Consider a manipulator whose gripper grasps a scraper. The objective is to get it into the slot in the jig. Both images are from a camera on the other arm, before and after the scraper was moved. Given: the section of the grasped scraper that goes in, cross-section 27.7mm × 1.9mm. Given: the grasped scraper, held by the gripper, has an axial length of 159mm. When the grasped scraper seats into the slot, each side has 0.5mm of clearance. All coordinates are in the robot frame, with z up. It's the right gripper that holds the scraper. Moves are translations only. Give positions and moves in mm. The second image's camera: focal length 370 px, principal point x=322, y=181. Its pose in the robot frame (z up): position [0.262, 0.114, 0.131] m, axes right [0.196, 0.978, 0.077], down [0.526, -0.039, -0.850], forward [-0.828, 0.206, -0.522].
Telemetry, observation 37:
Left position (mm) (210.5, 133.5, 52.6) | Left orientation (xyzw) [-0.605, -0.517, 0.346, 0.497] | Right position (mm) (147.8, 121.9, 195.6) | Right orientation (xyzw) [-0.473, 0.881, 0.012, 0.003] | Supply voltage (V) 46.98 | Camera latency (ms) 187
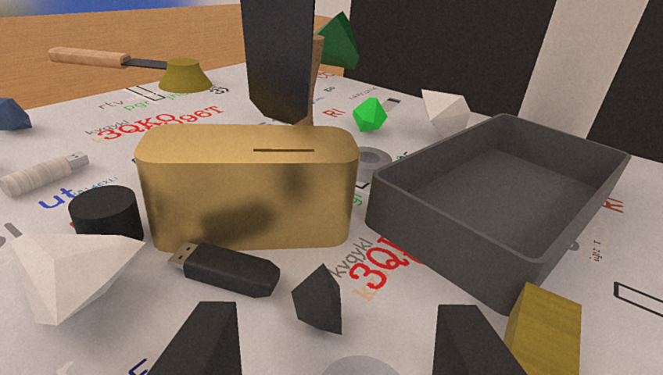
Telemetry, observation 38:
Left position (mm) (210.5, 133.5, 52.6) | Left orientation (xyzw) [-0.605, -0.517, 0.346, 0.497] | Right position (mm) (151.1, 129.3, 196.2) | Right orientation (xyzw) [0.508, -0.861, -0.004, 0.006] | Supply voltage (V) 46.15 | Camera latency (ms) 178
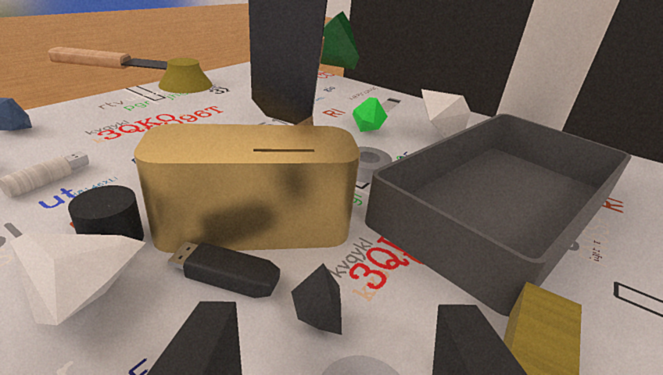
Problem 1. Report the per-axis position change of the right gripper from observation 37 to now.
(3.3, 7.4, 0.6)
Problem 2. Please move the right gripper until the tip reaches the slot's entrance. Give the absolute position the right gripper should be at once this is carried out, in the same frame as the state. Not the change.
(152.8, 130.7, 181.6)
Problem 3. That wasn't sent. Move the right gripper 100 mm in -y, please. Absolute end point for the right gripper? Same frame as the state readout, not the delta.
(151.1, 29.3, 196.2)
